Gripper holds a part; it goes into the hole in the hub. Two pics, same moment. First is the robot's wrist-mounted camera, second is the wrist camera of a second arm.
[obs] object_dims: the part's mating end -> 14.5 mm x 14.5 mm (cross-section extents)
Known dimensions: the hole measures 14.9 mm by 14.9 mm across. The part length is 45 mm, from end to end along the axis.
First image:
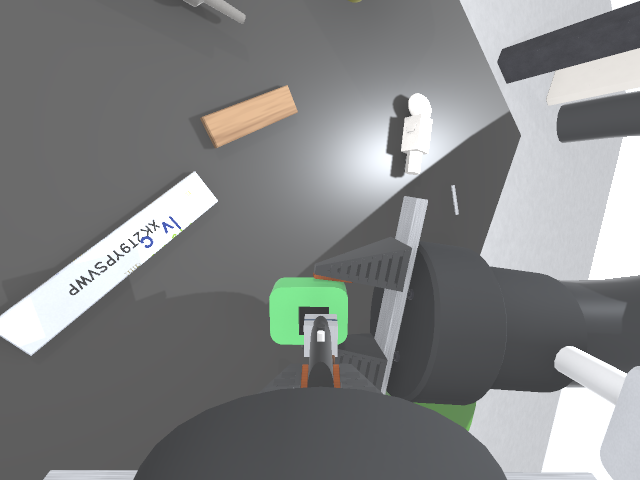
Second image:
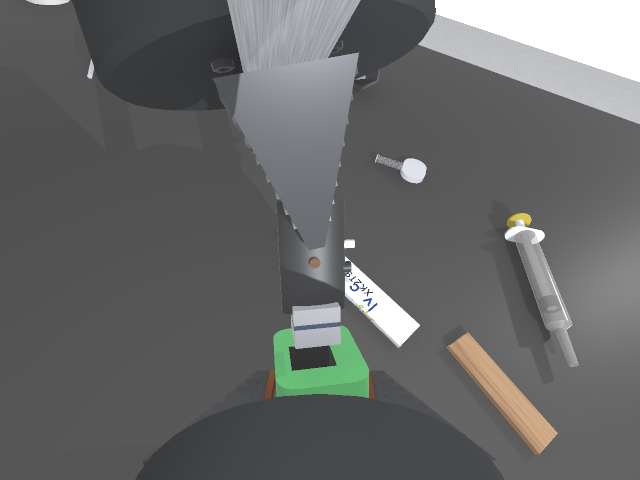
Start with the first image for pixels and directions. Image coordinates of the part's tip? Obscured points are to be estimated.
[320, 327]
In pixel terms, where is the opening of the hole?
[313, 321]
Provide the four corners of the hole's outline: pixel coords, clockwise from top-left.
[298, 306], [329, 306], [328, 335], [298, 334]
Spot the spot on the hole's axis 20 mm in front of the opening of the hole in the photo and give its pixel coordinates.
[312, 341]
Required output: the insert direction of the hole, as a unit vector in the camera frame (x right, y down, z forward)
[0.00, -0.19, 0.98]
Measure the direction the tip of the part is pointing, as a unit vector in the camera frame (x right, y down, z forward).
[0.00, -0.19, 0.98]
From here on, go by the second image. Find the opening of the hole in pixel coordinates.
[311, 355]
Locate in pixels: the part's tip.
[314, 335]
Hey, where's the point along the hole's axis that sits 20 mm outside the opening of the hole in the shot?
[309, 301]
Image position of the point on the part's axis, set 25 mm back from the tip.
[312, 263]
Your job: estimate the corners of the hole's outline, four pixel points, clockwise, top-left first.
[288, 346], [328, 342], [337, 365], [291, 370]
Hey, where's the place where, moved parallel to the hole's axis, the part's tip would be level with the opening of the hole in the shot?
[315, 360]
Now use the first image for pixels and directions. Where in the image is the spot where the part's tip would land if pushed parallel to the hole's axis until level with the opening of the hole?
[320, 319]
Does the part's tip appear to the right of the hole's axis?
Yes
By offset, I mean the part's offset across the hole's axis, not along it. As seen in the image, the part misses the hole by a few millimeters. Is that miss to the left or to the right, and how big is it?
To the right, 3.4 mm
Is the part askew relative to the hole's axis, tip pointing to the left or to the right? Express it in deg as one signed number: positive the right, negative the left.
0
